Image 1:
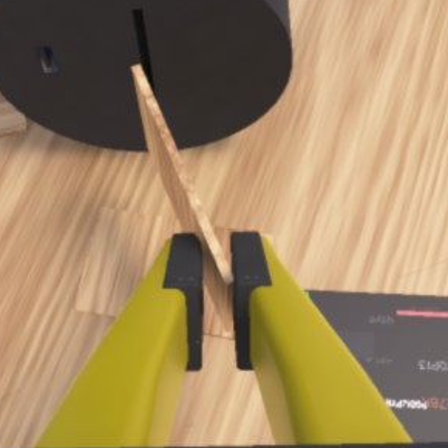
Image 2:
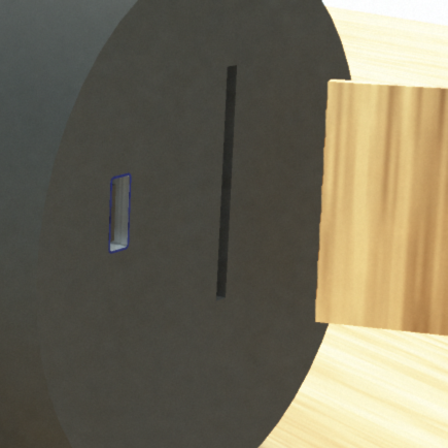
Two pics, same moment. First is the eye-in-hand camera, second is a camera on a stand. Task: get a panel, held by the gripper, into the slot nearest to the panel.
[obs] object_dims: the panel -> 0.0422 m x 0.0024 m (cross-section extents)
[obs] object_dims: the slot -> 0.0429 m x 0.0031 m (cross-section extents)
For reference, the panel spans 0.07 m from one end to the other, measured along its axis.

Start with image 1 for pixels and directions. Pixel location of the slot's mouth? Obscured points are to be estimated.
(144, 57)

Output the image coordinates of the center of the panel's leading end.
(143, 109)

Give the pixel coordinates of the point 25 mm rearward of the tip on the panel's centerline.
(171, 174)

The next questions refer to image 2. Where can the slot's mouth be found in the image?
(226, 184)

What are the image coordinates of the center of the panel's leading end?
(322, 202)

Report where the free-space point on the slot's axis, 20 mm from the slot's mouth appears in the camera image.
(323, 202)

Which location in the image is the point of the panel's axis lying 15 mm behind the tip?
(410, 209)

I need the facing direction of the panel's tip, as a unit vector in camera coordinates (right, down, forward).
[-0.94, -0.09, 0.34]

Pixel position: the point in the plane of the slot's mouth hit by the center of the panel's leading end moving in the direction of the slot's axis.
(226, 184)

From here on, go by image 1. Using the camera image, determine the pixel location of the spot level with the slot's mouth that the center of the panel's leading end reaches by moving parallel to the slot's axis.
(144, 57)

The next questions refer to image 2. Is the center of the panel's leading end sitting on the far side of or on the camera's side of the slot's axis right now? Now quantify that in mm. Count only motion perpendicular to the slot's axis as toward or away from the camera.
0 mm

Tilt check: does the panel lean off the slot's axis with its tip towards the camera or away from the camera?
Towards

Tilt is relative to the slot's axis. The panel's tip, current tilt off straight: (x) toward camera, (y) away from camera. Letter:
x

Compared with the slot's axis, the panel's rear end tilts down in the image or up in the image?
Up

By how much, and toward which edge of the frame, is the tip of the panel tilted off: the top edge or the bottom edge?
6° toward the bottom edge
